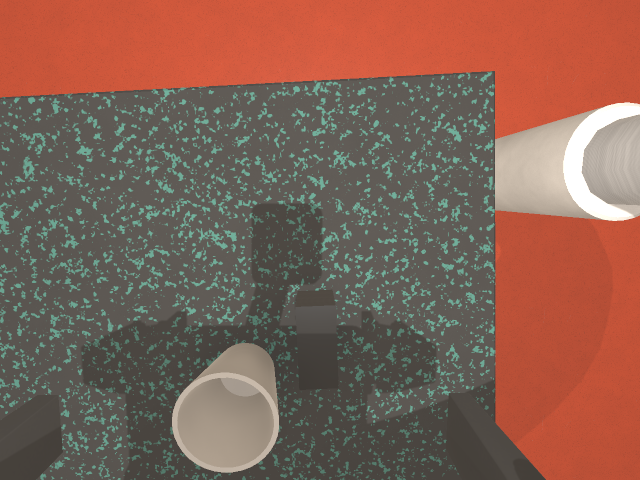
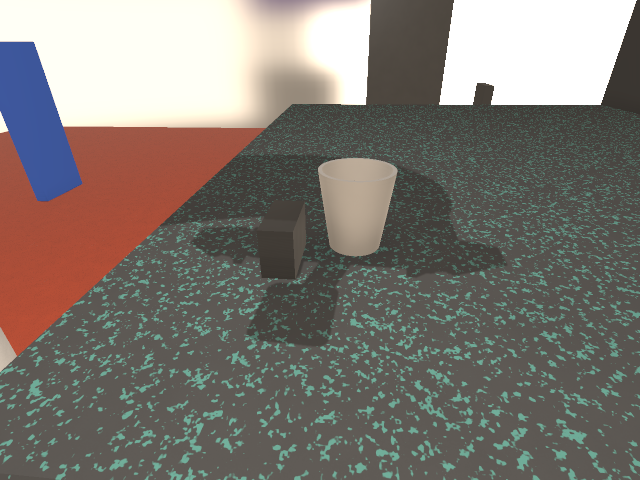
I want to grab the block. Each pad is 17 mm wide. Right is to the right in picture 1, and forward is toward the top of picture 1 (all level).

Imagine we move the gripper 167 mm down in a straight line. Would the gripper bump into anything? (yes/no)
no
